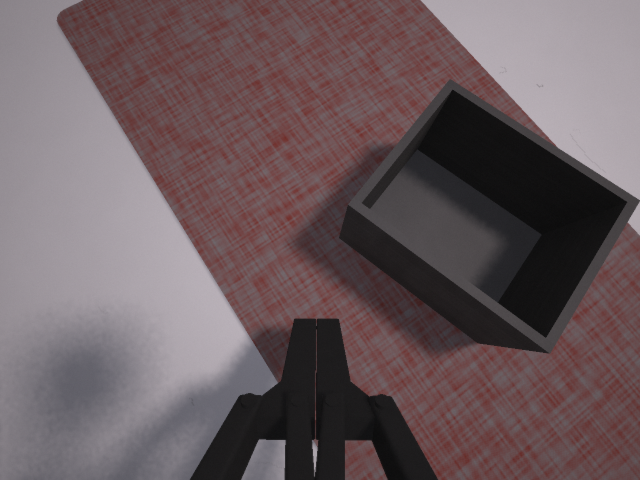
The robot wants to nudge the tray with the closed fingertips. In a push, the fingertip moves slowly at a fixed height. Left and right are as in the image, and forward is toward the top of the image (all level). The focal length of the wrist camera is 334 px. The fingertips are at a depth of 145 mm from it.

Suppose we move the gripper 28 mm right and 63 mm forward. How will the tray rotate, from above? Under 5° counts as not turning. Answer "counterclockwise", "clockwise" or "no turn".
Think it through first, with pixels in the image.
The push goes from (316, 328) to (376, 192).
In the image, it goes mostly up.
The center of mass is at (460, 225). Projected to the push's height, it's at (473, 216).
The push's line passes left of the center of mass.
Pushing up, left of the center of mass, turns it clockwise.
Answer: clockwise
